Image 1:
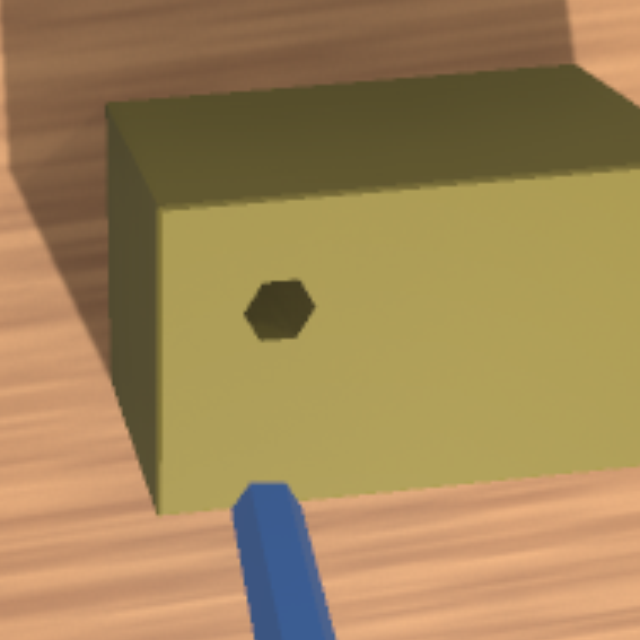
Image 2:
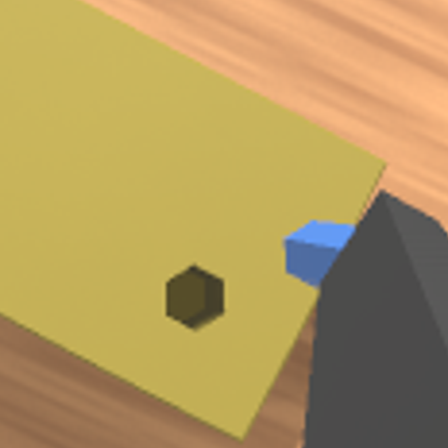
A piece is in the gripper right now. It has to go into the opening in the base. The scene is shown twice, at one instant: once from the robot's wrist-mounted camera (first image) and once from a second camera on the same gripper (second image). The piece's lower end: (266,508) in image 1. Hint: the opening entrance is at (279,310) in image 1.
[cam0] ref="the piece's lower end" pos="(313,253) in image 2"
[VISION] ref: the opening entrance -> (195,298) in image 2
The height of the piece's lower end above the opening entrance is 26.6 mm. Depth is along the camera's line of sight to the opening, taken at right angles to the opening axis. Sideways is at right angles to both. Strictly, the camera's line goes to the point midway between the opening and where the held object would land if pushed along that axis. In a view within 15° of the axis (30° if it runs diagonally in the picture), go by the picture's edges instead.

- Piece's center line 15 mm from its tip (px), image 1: (284,590)
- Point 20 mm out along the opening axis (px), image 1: (327,390)
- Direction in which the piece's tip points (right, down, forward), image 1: [0.02, -0.55, 0.83]
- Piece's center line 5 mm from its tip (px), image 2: (324,256)
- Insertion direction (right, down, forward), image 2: [-0.03, 0.17, 0.98]
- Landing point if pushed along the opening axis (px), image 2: (283,257)
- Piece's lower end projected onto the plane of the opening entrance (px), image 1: (212,391)
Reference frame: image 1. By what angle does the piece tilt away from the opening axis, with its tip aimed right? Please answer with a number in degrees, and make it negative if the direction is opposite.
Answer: 6
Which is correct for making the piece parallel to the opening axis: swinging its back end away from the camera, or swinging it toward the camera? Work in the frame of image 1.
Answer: Away
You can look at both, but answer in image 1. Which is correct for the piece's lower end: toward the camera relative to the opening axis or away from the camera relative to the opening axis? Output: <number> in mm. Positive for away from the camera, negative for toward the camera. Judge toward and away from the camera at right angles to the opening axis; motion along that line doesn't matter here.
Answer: 5.6
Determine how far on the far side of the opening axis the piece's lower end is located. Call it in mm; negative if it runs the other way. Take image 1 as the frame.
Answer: 5.6
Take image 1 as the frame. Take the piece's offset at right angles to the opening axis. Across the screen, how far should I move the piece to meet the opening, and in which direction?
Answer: 11.6 mm to the right
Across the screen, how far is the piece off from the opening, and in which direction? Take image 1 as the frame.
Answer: 11.6 mm to the left
